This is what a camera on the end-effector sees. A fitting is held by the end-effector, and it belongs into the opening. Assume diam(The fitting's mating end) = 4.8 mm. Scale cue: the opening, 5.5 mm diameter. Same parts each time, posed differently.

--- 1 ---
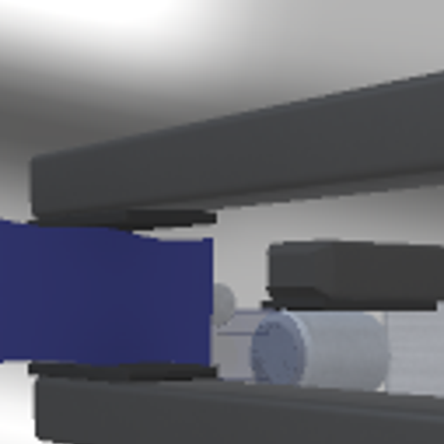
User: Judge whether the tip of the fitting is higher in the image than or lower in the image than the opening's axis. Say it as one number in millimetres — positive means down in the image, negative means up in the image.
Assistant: -5.9

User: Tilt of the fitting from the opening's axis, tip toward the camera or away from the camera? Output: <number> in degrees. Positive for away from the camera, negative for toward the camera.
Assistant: 6

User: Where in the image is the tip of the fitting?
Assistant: (221, 305)

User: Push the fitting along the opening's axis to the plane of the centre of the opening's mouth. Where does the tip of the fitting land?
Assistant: (223, 305)

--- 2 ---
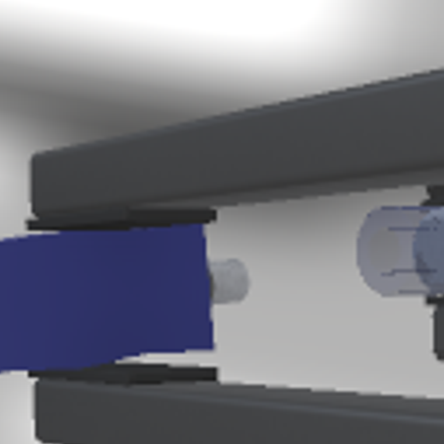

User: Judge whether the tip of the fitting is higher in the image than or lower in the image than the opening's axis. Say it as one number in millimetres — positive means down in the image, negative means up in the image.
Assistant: 3.4

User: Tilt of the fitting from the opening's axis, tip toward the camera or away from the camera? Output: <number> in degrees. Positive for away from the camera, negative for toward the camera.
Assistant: -2

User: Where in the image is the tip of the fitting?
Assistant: (237, 280)

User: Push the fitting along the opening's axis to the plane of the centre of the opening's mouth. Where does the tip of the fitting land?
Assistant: (383, 278)
